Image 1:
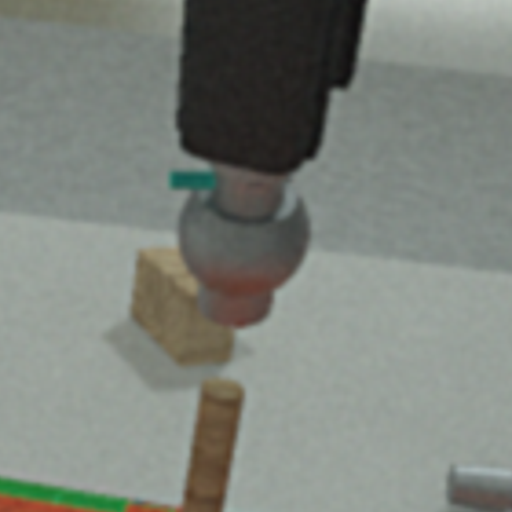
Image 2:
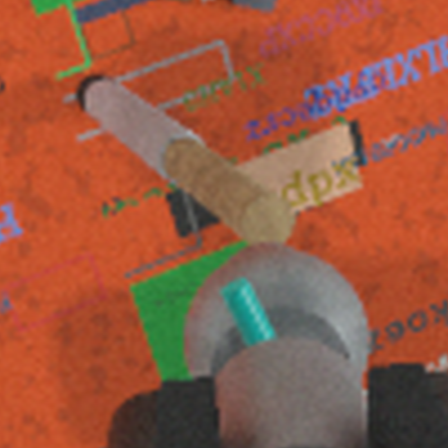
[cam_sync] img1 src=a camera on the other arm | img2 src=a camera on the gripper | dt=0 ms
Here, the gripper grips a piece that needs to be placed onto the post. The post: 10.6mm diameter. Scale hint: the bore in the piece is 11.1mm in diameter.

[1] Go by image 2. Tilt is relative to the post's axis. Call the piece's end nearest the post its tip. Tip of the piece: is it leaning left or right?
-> Right.
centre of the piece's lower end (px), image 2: [266, 287]
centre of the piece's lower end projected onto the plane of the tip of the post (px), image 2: [213, 240]
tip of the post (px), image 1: [223, 388]
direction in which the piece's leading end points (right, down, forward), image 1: [0.00, 0.67, 0.74]
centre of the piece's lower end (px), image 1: [234, 304]
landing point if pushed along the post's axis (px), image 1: [216, 409]
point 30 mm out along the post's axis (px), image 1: [244, 269]
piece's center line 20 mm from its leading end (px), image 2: [276, 342]
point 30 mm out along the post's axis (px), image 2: [338, 274]
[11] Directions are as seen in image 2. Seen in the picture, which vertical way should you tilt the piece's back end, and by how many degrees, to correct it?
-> Up, 3°
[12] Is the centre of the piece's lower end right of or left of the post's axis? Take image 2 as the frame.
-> left
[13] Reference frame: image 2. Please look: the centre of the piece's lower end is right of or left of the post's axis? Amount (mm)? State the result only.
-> 11 mm left
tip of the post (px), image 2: [268, 222]
